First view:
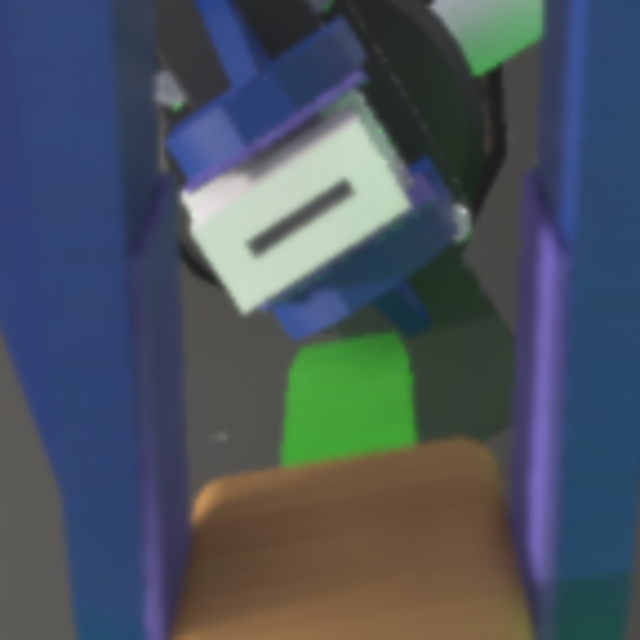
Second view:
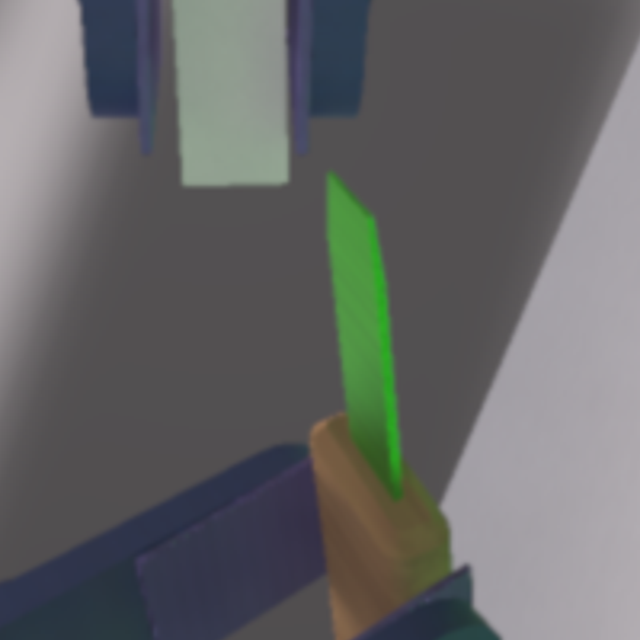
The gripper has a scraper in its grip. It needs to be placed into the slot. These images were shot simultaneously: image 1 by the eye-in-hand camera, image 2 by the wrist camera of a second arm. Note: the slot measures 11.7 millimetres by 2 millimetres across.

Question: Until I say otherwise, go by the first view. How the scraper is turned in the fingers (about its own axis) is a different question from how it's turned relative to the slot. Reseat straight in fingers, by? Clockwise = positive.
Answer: +9.9°

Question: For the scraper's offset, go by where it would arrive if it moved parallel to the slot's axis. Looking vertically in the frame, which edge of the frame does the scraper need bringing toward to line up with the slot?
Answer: The top edge

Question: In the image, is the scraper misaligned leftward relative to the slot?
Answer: No

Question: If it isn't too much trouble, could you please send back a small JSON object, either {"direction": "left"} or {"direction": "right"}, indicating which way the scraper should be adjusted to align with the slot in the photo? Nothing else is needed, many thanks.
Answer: {"direction": "left"}

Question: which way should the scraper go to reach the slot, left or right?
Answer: left

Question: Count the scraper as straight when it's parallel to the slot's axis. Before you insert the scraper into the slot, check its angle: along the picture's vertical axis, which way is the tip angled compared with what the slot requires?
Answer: Up

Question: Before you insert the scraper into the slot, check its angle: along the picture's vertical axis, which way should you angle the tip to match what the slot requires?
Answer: Down

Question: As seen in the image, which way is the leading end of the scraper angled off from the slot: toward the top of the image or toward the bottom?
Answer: top

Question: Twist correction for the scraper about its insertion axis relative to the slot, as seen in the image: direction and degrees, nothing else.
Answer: counterclockwise 22.0°

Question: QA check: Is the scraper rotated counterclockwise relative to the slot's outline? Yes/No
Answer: No

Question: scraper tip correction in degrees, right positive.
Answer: -1.8

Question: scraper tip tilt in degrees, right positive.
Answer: 1.8

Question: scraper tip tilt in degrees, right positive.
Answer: 1.8
